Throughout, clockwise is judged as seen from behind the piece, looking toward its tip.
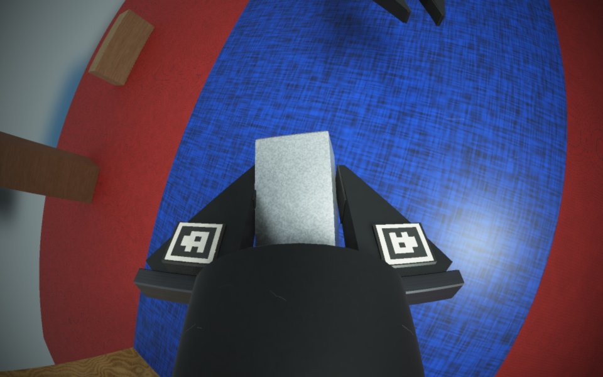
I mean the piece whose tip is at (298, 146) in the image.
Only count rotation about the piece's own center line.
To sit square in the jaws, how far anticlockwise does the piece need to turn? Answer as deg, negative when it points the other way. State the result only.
-12
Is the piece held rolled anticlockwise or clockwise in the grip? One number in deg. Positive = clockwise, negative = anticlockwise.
-12
